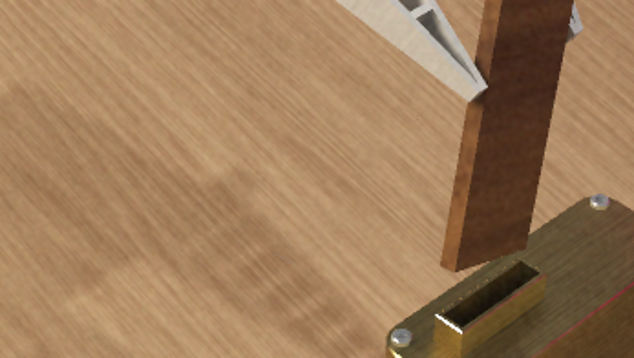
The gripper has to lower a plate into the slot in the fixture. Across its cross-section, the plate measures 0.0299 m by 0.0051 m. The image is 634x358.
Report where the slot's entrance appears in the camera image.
[492, 293]

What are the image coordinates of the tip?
[483, 257]

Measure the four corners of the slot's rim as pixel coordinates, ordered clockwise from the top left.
[443, 314], [521, 260], [540, 273], [462, 327]

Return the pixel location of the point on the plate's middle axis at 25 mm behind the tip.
[499, 170]

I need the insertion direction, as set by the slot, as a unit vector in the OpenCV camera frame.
[-0.05, 0.68, 0.73]

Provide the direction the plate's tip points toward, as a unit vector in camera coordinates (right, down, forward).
[-0.15, 0.86, 0.48]

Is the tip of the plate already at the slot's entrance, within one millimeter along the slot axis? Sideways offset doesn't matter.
no

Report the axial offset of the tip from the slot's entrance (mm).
13.8 mm

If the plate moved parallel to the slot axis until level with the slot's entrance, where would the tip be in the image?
[479, 295]

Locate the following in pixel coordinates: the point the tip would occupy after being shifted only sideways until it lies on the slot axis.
[496, 255]

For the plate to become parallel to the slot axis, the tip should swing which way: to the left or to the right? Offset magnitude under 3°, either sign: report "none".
right

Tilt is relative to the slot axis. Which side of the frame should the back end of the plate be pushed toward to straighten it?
Left

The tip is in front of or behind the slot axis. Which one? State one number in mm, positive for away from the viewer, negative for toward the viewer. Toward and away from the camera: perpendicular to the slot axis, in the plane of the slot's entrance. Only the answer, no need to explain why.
-1.3

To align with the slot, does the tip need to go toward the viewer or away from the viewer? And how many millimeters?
away, 1.3 mm

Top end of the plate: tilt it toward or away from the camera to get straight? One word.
toward

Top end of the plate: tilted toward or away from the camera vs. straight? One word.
away

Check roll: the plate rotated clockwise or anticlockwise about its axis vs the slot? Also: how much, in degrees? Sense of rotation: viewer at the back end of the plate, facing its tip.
clockwise, 0.1°
